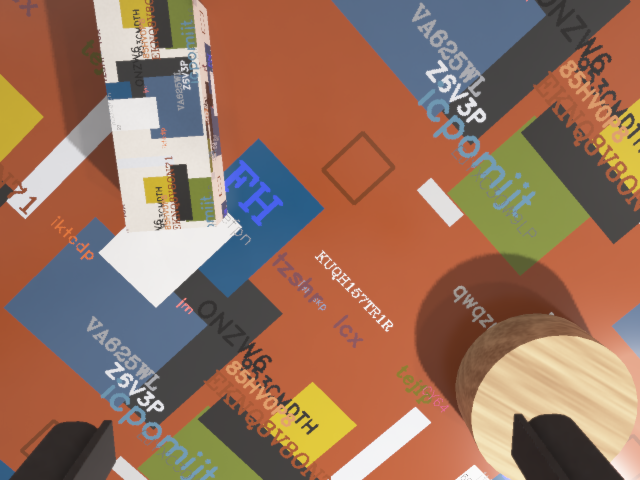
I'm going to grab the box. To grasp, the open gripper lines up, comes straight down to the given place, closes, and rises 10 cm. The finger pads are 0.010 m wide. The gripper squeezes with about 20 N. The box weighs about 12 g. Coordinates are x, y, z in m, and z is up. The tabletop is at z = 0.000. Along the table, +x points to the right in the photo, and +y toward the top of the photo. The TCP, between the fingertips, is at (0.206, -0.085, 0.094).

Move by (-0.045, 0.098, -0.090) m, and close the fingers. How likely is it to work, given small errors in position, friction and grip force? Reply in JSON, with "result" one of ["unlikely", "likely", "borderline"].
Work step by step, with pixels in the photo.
Open fingertips: (47, 9) and (298, 8)
Their height above the table: 0.004 m
Way in: clear.
The fingers overlap it by 0.020 m from their tips.
Width at the pads: 0.027 m
Once gripped, the pads press on it head-on.
Weight: about 12 g
Center of mass: (167, 118), 0.033 m horizontally from the middle of where it's gripped
The pads can hold that.
Answer: {"result": "likely"}

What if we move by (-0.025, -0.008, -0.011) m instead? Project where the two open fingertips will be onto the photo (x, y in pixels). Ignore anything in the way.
(25, 444) and (383, 438)

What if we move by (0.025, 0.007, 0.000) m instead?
(237, 408) and (636, 402)
